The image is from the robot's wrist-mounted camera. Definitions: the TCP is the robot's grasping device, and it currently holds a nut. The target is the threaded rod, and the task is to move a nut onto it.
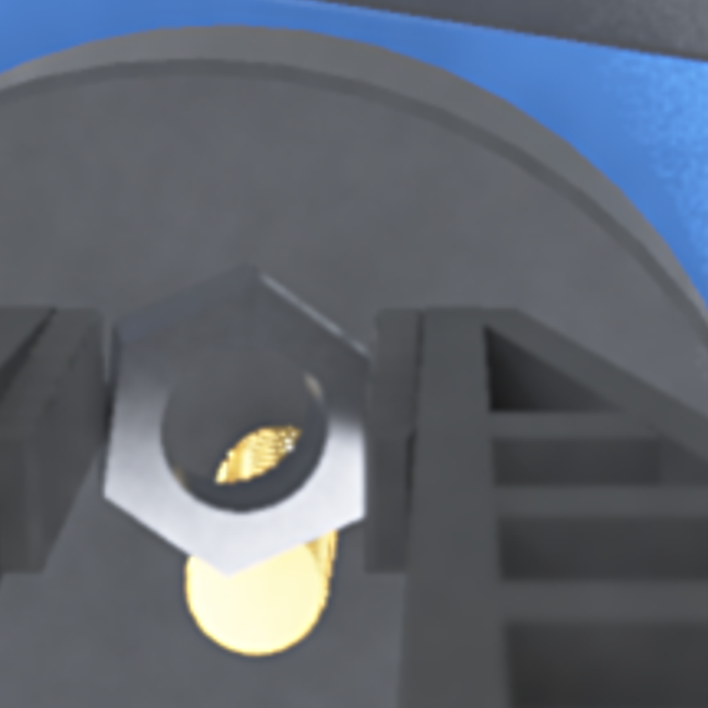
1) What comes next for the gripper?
Tilt the nut's tail end 11° left and 7° to the far side, pivoting on its leading end. Move the nut 4.3 mm right and 12.5 mm to the far side. Then guide it straight on.

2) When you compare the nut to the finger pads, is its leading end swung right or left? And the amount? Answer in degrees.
Left, 13°

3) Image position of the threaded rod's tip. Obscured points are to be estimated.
[255, 590]

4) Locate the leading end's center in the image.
[228, 401]

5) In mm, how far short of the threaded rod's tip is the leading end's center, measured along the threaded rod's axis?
7.7 mm

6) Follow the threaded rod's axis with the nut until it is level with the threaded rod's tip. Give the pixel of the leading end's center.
[242, 363]

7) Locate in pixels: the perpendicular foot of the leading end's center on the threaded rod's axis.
[242, 642]
